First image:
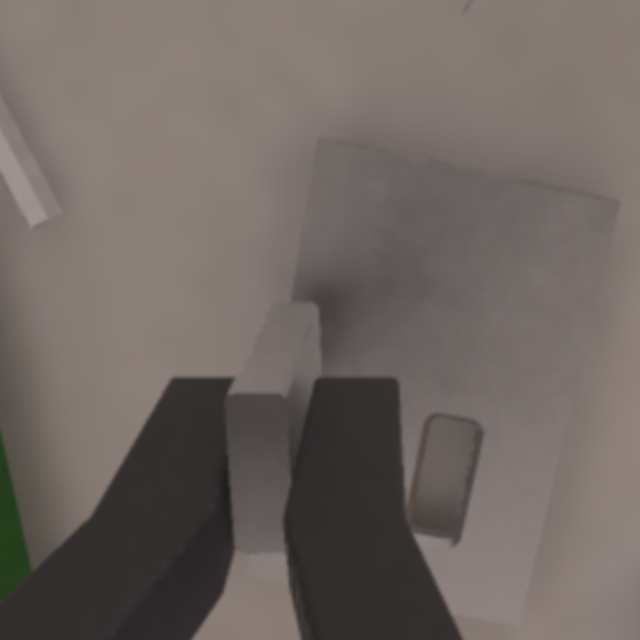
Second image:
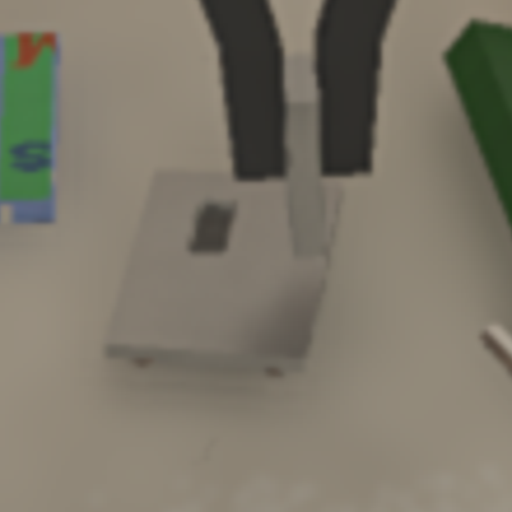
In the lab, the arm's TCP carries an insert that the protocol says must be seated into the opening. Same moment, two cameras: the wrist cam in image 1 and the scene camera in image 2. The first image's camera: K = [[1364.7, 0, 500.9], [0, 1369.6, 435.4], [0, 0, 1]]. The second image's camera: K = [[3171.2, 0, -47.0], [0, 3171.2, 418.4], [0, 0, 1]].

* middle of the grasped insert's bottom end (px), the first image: [297, 369]
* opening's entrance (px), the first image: [442, 482]
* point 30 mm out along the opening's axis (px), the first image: [430, 598]
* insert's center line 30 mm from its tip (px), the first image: [260, 474]
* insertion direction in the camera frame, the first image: [0.00, -0.34, 0.94]
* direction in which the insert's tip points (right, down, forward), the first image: [-0.04, -0.34, 0.94]
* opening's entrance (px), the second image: [211, 226]
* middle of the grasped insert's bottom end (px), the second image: [306, 232]
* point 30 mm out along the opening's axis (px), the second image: [208, 77]
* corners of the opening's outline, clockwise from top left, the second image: [202, 201], [233, 203], [221, 251], [189, 249]
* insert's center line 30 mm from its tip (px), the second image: [299, 78]
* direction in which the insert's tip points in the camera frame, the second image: [0.10, 0.79, 0.61]
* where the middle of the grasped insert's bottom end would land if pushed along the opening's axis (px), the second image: [306, 276]
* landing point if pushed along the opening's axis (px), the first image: [308, 346]
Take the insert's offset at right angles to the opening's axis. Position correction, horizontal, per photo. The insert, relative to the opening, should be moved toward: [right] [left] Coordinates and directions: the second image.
Left
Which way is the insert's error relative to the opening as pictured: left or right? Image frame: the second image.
Right
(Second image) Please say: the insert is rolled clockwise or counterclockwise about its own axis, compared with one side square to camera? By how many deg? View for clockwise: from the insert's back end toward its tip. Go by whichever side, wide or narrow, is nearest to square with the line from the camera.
counterclockwise, 3 degrees
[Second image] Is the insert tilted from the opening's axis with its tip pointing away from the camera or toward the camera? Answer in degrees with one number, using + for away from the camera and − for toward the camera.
0
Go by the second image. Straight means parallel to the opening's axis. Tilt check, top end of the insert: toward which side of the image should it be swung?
Right
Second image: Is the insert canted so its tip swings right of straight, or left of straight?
Right
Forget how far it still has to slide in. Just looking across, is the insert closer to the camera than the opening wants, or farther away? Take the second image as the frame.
closer
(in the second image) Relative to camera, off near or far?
Near
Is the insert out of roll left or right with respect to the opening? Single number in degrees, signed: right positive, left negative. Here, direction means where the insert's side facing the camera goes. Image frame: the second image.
+12
